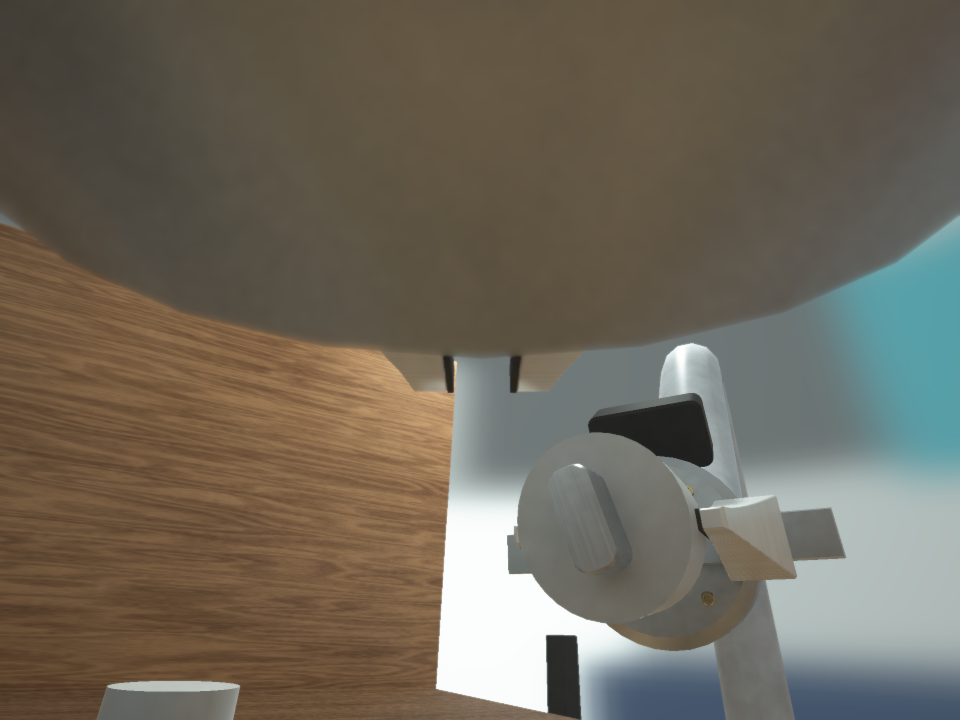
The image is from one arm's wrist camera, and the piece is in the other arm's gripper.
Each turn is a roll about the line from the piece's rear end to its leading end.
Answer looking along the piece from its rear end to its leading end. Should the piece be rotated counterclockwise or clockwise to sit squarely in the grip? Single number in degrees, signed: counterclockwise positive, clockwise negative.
15

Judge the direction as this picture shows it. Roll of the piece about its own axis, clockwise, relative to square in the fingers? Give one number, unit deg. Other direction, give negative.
-15
